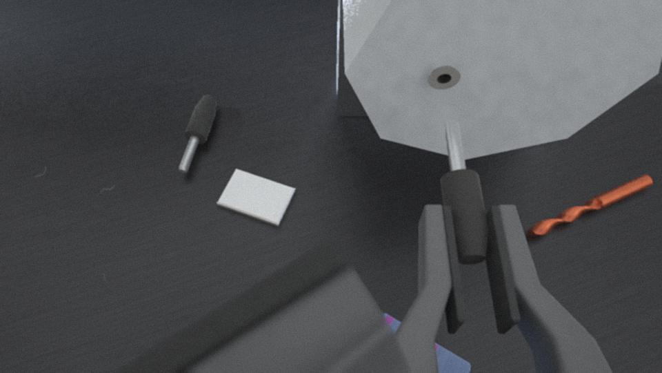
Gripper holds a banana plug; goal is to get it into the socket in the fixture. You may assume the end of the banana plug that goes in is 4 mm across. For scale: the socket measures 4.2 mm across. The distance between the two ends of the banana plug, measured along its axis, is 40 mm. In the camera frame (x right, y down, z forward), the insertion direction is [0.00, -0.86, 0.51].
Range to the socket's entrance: 15.7 cm
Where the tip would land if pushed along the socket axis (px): (444, 78)
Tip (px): (450, 123)
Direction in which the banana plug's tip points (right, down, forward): [0.00, -0.86, 0.51]
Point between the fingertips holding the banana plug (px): (465, 215)

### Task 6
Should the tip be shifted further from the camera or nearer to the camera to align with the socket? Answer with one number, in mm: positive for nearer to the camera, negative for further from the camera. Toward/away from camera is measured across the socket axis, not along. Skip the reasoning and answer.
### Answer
0.0
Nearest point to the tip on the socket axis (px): (451, 123)
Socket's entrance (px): (444, 78)
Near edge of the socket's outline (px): (443, 73)
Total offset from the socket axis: 0.0 mm
